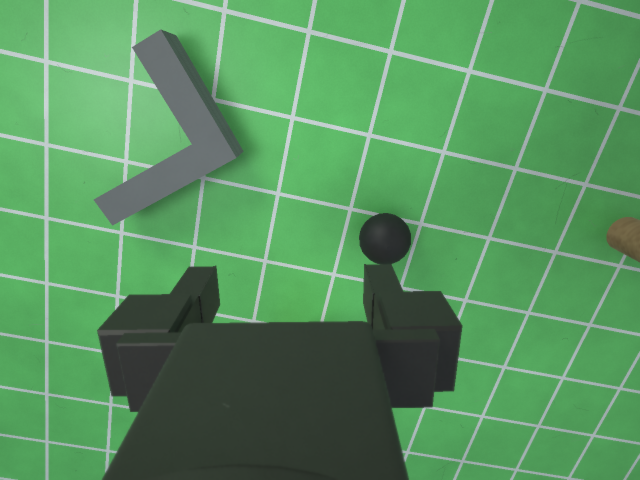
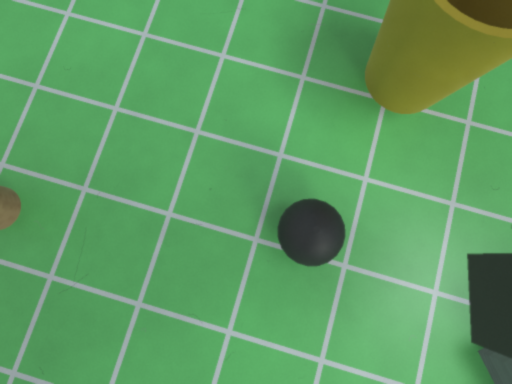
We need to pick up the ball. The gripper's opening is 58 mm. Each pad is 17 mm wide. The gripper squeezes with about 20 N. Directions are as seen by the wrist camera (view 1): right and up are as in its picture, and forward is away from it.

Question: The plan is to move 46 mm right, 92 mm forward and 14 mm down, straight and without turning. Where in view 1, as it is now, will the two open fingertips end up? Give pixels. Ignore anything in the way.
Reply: (329, 291) and (422, 290)

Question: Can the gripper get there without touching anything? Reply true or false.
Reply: true
